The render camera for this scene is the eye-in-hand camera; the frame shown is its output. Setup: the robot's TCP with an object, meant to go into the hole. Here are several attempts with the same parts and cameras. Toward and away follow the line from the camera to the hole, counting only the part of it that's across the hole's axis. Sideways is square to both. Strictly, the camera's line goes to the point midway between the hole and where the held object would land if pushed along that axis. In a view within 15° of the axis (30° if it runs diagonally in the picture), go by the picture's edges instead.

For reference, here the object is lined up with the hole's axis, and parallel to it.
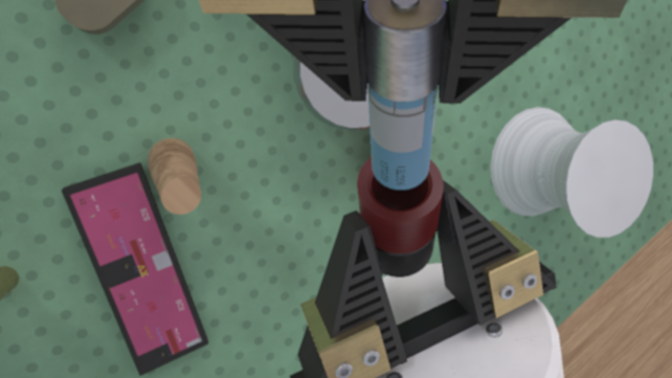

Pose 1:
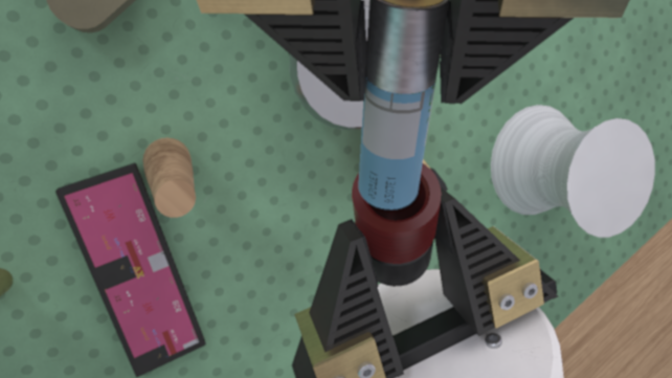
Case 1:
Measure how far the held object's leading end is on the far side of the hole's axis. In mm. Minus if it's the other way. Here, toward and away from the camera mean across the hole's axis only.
-2.7
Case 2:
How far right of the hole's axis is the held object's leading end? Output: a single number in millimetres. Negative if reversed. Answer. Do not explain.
-2.0
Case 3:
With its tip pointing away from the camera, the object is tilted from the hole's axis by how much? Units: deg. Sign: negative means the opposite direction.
-14
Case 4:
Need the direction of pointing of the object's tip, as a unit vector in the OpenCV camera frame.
[-0.05, 0.77, 0.63]

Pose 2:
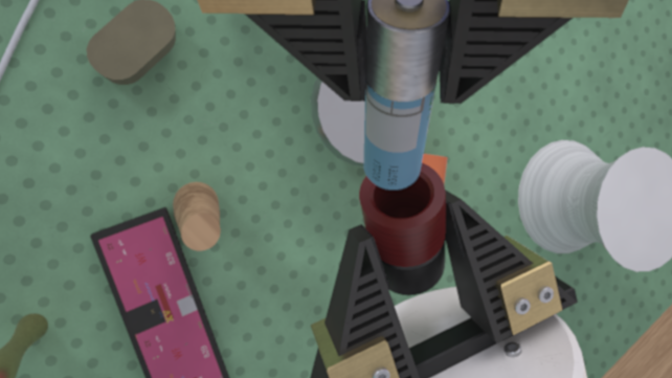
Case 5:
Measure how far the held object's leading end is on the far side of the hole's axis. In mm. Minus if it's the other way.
1.0
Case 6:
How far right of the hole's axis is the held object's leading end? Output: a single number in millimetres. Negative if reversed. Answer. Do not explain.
-1.7
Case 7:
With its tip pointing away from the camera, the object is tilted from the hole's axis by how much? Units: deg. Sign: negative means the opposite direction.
6
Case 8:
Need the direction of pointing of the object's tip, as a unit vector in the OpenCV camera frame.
[-0.01, 0.61, 0.79]

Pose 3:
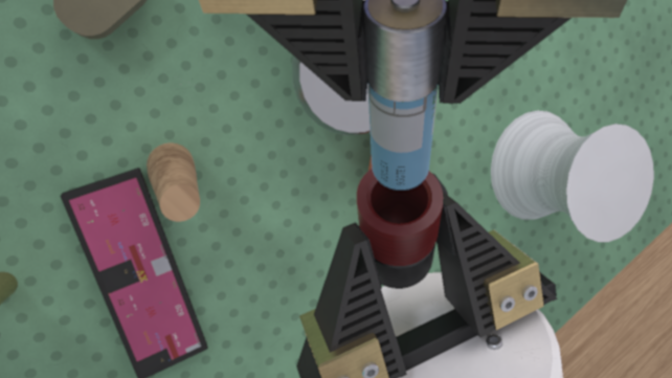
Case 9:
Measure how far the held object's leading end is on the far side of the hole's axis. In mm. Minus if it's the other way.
3.1
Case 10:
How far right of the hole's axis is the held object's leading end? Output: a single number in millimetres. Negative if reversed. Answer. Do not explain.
0.1
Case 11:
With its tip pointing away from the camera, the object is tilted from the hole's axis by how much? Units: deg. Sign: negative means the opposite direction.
0
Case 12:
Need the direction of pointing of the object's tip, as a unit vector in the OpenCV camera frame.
[0.04, 0.61, 0.79]

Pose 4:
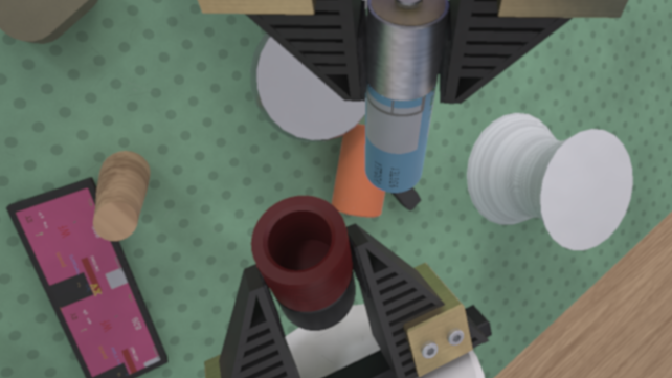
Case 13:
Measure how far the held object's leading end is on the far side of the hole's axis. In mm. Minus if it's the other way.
13.4
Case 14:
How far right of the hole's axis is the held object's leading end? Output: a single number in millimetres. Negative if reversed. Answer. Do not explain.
24.9
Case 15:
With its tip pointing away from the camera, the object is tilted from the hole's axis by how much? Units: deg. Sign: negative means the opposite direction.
-2
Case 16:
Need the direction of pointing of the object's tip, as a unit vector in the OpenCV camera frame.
[0.00, 0.63, 0.77]

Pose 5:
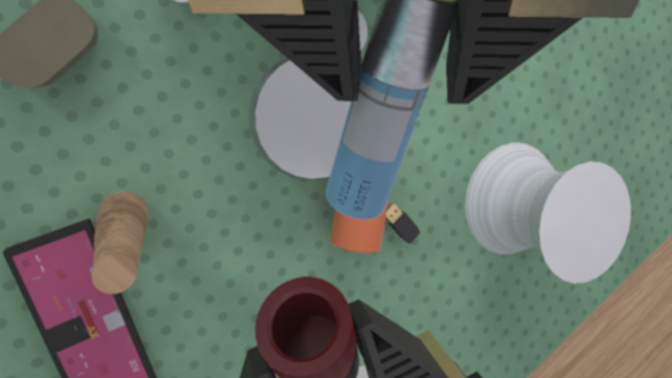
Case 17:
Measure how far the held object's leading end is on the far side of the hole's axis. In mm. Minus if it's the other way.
18.1
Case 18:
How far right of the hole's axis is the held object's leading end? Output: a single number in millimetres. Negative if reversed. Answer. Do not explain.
18.1
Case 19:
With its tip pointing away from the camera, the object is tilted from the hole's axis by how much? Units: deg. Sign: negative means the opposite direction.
-18
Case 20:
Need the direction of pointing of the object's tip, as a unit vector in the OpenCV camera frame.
[-0.26, 0.84, 0.47]

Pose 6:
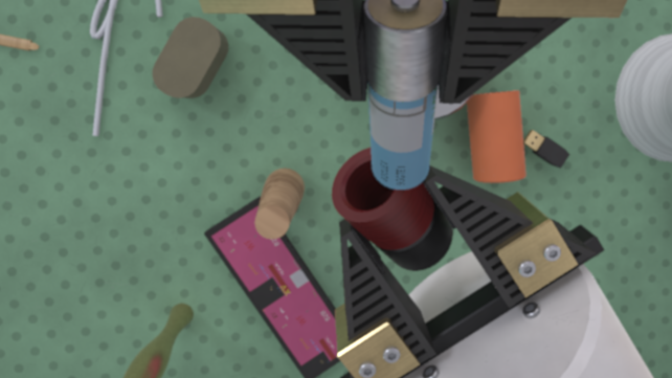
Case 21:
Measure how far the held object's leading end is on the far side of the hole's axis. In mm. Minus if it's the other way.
-6.4
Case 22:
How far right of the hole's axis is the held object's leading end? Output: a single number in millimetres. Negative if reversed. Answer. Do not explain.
9.0
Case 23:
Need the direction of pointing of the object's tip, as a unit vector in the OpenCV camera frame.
[0.04, 0.61, 0.79]

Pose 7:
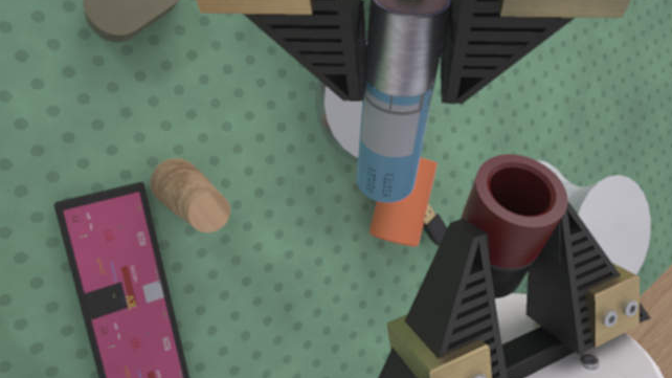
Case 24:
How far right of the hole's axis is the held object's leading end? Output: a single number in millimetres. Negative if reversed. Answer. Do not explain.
-31.8
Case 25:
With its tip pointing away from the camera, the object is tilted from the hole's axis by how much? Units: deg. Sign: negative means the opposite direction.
-2
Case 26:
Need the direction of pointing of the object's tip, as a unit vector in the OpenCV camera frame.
[-0.06, 0.72, 0.69]
